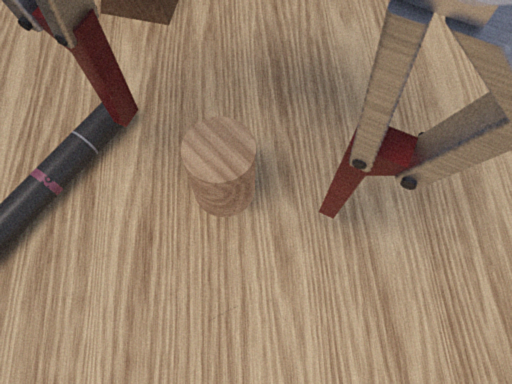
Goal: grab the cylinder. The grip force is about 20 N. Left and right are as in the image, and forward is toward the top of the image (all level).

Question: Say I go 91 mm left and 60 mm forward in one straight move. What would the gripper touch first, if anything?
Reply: The cylinder
